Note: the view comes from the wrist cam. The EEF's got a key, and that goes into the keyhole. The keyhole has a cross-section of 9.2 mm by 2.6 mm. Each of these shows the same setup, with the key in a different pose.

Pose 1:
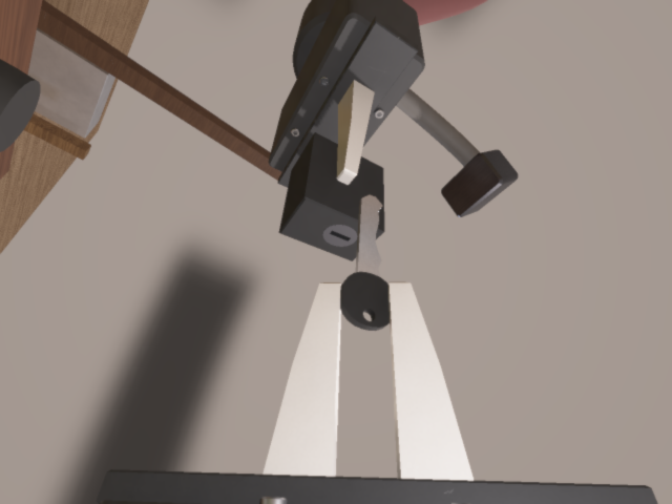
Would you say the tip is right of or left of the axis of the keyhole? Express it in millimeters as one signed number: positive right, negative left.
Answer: 11.7
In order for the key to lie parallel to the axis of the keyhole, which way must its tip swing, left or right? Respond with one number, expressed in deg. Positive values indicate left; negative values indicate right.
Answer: 1
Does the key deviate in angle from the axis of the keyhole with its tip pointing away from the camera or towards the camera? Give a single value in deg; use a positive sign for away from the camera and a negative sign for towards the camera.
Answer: -1
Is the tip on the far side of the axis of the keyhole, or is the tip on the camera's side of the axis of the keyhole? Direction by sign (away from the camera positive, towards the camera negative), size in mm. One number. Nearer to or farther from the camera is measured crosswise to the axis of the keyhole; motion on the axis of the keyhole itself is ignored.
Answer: -23.4
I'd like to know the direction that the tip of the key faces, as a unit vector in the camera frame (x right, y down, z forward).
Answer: [0.07, -0.82, 0.56]

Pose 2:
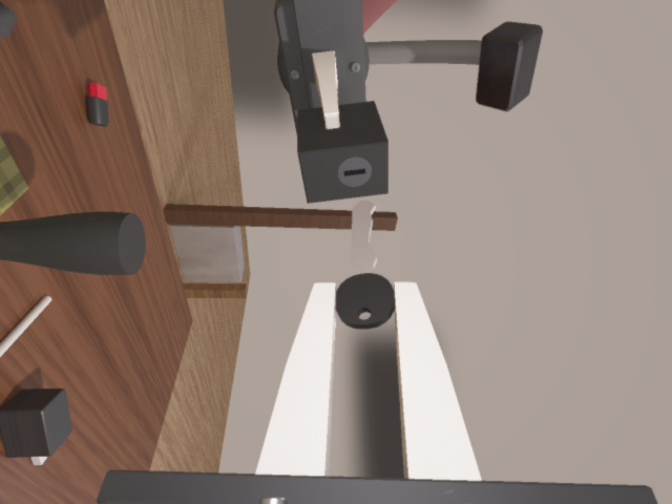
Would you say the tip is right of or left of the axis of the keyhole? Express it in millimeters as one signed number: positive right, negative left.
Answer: 1.3
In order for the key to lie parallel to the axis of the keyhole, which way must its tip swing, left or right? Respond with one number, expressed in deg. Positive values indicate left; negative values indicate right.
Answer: 8
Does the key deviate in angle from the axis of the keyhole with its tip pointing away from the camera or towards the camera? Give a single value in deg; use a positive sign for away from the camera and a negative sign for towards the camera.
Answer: -5
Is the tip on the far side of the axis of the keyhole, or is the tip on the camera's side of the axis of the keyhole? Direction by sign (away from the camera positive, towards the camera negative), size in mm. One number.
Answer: -1.8
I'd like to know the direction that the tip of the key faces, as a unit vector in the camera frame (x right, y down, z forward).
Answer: [0.03, -0.79, 0.62]

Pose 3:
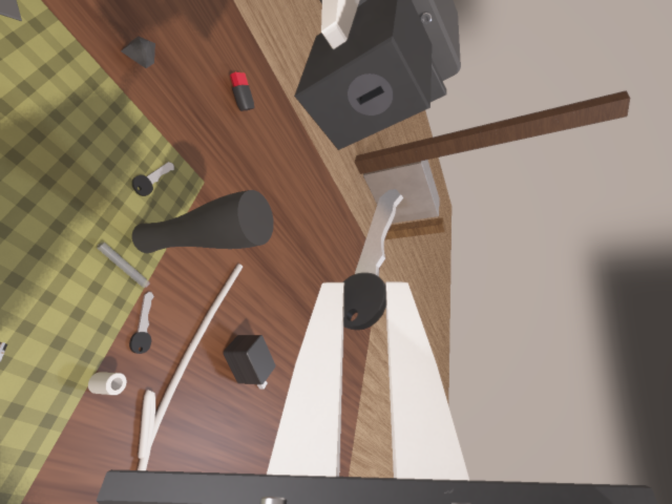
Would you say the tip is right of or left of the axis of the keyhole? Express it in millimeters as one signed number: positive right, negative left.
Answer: 11.8
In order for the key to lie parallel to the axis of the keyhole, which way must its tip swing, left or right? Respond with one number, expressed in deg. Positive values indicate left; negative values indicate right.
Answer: 9
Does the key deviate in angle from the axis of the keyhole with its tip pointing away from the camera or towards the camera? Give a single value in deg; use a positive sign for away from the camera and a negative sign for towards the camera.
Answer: -7
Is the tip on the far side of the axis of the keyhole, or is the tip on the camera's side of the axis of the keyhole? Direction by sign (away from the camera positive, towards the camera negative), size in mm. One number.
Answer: 26.4
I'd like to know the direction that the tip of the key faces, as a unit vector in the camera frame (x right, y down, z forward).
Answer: [0.30, -0.86, 0.42]

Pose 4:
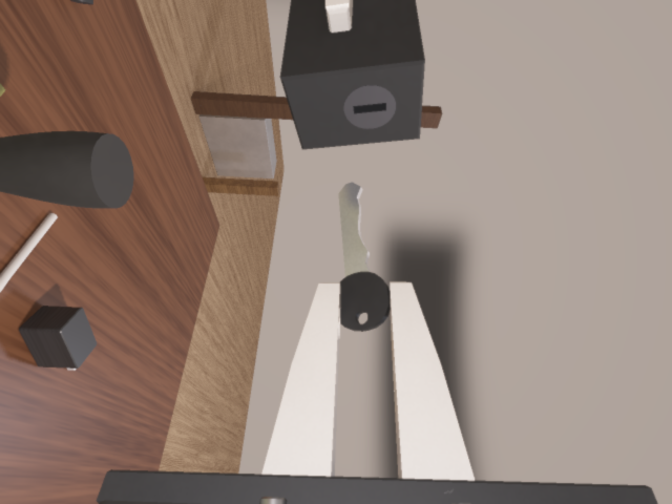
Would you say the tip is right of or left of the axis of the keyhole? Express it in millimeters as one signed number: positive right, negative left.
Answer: -6.6
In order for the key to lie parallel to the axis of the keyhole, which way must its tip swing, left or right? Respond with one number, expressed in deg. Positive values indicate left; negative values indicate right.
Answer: -5
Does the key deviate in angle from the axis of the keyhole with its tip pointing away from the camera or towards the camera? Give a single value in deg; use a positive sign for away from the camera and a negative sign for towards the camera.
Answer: -6
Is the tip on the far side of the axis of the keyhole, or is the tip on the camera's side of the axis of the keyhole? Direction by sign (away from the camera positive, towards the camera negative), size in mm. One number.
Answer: 31.3
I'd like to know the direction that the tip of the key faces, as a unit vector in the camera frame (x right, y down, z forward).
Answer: [-0.07, -0.92, 0.40]

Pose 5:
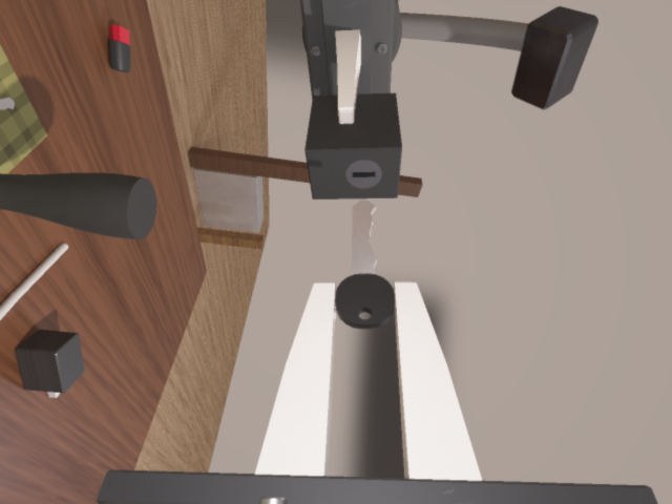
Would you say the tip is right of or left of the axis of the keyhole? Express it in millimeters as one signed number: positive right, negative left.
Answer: 0.0
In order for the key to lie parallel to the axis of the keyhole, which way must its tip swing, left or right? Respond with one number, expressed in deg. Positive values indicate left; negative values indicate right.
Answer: 0
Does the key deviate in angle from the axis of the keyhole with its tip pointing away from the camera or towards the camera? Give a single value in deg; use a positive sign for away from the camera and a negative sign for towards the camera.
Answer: 0
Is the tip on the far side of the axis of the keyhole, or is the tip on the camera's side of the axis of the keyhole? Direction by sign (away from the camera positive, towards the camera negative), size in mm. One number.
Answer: 0.0
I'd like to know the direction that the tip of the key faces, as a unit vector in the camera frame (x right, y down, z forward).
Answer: [0.03, -0.79, 0.62]

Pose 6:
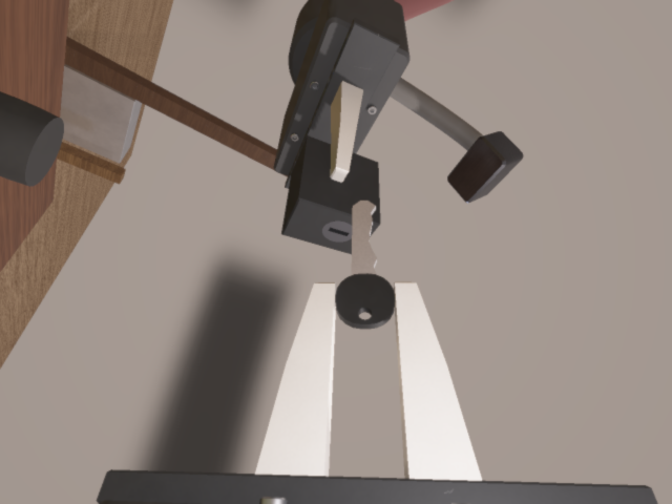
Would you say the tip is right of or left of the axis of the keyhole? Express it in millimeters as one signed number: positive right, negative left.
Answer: 10.0
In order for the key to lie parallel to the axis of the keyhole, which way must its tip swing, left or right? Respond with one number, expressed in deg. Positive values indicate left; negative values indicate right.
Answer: 0
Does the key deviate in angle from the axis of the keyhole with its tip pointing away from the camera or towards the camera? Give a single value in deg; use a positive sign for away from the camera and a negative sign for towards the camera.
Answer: 3
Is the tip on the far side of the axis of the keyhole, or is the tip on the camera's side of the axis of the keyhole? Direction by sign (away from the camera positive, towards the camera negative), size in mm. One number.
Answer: -25.2
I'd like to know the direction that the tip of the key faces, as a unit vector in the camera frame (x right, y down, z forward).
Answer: [0.03, -0.79, 0.62]

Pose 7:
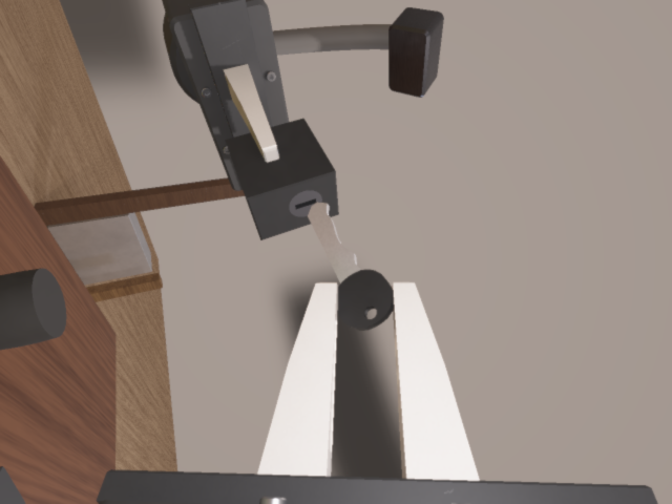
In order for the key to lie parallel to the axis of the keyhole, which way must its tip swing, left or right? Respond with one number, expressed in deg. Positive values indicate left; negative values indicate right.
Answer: 0
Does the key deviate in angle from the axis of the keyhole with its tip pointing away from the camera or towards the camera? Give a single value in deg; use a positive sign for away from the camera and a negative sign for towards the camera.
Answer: -1
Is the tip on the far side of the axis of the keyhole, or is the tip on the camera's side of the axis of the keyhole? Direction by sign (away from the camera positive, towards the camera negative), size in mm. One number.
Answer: -12.3
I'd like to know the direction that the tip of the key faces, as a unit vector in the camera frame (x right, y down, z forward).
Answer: [-0.38, -0.75, 0.55]

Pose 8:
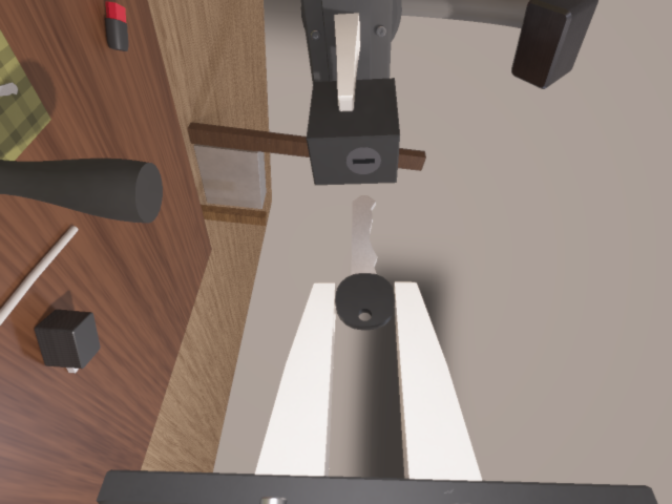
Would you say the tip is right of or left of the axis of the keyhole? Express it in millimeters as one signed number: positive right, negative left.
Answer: 0.1
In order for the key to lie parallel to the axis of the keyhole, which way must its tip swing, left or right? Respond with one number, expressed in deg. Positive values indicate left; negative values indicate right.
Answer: 0
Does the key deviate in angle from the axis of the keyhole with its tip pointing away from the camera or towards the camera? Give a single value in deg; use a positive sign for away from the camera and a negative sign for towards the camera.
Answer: 0
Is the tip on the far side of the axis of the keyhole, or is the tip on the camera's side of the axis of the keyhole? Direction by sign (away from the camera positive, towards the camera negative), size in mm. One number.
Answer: -4.5
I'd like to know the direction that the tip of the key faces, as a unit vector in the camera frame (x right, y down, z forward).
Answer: [0.03, -0.83, 0.56]
